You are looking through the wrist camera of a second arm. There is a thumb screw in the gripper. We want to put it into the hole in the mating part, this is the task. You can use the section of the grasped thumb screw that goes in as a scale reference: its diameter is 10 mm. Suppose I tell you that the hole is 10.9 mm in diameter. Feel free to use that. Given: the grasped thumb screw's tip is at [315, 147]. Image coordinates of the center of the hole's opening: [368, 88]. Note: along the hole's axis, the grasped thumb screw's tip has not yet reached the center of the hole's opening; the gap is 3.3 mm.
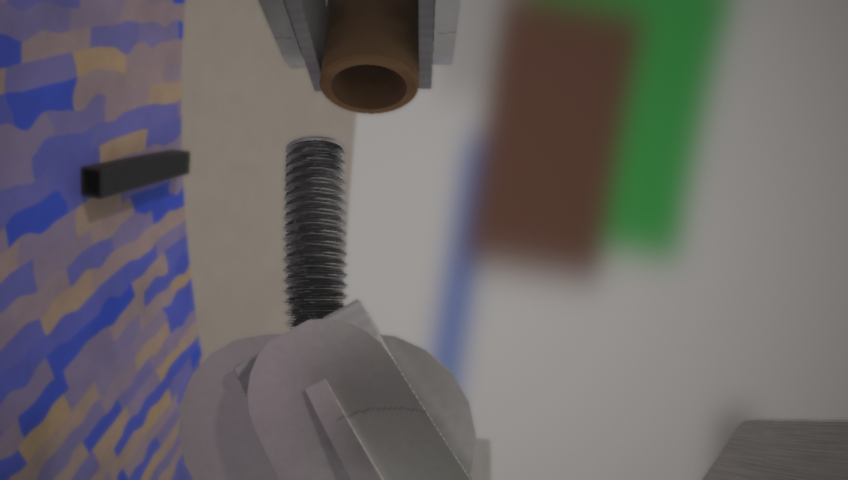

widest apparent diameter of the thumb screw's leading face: 59 px
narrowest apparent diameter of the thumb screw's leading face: 23 px
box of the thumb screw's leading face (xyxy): [286, 134, 345, 158]
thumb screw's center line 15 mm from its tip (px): [314, 238]
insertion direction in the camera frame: [0.00, -0.95, 0.31]
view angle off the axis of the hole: 54°
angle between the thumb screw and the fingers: 27°
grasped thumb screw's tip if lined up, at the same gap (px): [367, 107]
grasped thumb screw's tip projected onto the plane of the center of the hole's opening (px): [317, 129]
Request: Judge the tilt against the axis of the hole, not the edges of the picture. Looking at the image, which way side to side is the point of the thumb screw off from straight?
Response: Left
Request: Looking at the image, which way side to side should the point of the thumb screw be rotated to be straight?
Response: Right
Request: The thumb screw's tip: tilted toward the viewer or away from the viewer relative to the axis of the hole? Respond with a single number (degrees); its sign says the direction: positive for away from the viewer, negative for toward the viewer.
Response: -6
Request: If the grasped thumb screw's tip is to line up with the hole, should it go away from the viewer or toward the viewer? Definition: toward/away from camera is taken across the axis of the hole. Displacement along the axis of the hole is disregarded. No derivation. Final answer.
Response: toward
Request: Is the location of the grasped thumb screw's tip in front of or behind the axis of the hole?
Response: behind
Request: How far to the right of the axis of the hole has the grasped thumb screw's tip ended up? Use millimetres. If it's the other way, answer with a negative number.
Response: -7.2
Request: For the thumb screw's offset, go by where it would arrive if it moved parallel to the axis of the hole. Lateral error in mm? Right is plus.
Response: -7.2 mm
